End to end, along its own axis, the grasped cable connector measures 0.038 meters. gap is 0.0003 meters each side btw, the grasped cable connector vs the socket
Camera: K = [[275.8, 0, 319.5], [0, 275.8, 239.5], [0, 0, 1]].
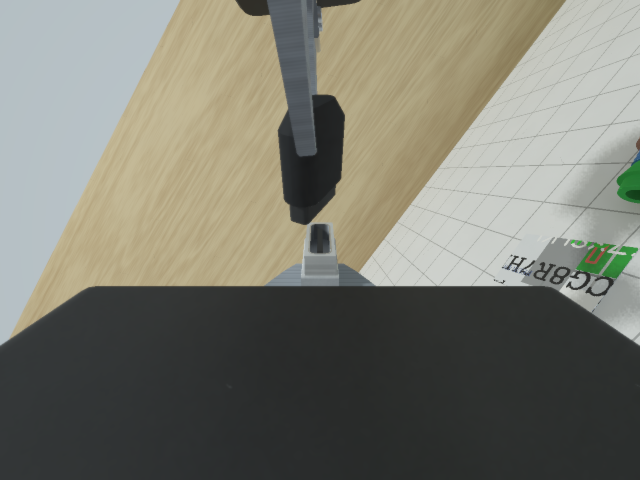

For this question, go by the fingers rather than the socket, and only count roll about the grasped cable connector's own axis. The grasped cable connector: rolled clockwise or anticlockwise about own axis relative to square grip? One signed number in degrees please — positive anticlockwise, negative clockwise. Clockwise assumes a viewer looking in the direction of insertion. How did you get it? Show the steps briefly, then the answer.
Across its leading end, its midline runs from [305, 203] to [323, 208]
Square in the fingers, that would run from [304, 206] to [324, 206]
So it's rolled about 24° clockwise
Answer: -24

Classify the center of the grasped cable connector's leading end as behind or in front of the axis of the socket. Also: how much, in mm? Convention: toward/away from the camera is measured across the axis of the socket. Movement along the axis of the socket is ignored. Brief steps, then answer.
Leading end at [314, 206], socket at [320, 237]
Gap along the axis ≈ 15.6 mm
Pushed straight in, it lands at [314, 241]
Its miss has a component of 4.0 px toward the viewer
Scale that way ≈ 1.12 px/mm
Offset = 4.0 / 1.12 = 3.6 mm
Answer: in front, 3.6 mm

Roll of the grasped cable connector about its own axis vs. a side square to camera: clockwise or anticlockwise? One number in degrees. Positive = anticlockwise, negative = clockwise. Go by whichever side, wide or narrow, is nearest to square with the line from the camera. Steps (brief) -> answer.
Across its leading end, its midline runs from [305, 203] to [323, 208]
Square to the camera, that would run from [304, 206] to [324, 206]
So it's rolled about 28° clockwise
Answer: -28

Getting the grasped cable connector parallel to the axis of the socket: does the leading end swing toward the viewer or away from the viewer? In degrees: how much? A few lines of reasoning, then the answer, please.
If it were straight, the grasped cable connector would be seen about 69° from end-on
It's seen about 58° from end-on
Its tail end leans 69 - 58 = 11° toward the viewer, so its leading end points away from the viewer
Answer: toward, 11 degrees

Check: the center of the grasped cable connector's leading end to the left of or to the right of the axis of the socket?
left

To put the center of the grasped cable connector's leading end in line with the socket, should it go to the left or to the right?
right

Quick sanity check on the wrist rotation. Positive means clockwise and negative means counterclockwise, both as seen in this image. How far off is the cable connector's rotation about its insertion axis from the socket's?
27°

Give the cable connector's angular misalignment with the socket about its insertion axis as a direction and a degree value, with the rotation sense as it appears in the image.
clockwise 27 deg

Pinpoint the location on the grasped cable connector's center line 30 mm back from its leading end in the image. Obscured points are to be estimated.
[313, 126]

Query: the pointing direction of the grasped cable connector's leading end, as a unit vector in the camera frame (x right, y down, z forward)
[-0.01, 0.78, 0.63]

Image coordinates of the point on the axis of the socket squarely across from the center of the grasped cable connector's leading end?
[320, 203]
